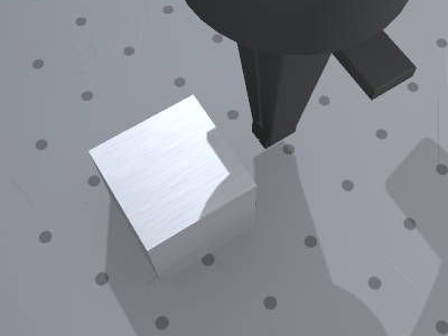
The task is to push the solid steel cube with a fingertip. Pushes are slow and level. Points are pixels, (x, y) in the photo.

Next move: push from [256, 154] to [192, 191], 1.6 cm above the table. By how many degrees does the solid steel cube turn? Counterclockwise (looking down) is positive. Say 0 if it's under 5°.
0

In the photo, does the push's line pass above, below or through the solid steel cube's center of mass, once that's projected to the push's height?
Through it

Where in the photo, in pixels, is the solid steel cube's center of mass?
[176, 190]

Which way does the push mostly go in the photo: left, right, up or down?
left
